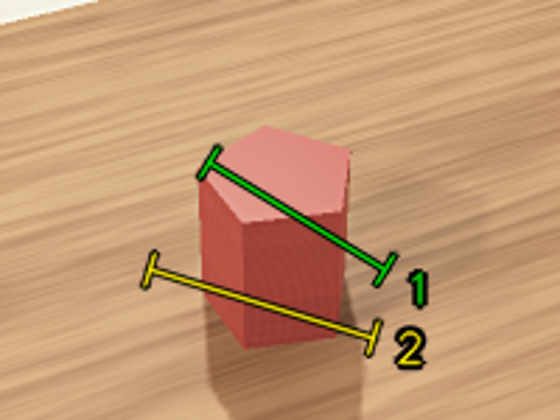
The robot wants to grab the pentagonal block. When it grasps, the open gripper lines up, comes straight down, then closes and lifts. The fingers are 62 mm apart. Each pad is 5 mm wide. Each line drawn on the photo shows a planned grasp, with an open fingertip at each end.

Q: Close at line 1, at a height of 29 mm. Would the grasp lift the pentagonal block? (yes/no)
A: yes
